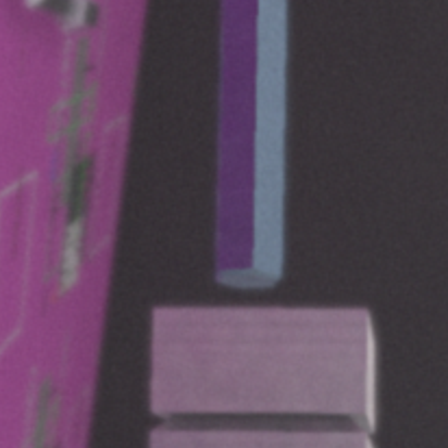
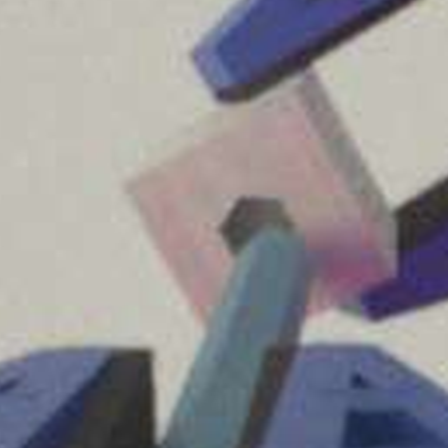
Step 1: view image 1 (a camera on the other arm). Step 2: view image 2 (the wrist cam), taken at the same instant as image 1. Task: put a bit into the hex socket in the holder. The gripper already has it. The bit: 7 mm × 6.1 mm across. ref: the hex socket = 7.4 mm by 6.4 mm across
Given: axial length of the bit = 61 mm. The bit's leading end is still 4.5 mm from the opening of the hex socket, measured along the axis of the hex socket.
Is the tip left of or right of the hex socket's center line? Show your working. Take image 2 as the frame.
Tip at [277, 260], hex socket at [258, 231]
Gap along the axis ≈ 4.5 mm
Pushed straight in, it lands at [280, 249]
Its miss has a component of 21.9 px right
Scale that way ≈ 10.85 px/mm
Offset = 21.9 / 10.85 = 2.0 mm
Answer: right

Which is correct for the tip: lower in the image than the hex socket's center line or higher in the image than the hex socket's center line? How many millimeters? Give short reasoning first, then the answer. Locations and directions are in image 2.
Tip at [277, 260], hex socket at [258, 231]
Gap along the axis ≈ 4.5 mm
Pushed straight in, it lands at [280, 249]
Its miss has a component of 18.0 px down in the image
Scale that way ≈ 10.57 px/mm
Offset = 18.0 / 10.57 = 1.7 mm
Answer: lower, 1.7 mm

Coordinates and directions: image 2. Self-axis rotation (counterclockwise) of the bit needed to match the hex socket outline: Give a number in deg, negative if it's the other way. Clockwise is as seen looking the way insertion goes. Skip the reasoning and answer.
13

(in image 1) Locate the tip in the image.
[248, 281]

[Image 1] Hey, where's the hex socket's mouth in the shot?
[273, 328]

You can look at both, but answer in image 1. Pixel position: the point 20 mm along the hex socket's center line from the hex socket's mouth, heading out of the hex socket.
[276, 132]

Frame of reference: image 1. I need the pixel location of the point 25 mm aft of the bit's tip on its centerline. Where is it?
[252, 36]

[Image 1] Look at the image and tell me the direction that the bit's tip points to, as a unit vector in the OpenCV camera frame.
[-0.01, 1.00, -0.09]

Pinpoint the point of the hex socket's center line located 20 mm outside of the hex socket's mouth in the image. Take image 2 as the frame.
[237, 285]

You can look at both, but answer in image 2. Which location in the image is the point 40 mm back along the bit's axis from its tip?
[232, 403]

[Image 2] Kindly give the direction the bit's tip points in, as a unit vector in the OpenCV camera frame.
[-0.01, -0.22, 0.97]

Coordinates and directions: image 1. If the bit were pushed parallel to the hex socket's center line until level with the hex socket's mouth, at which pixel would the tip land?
[247, 326]

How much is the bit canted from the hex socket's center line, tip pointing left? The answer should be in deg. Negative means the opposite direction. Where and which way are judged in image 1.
0
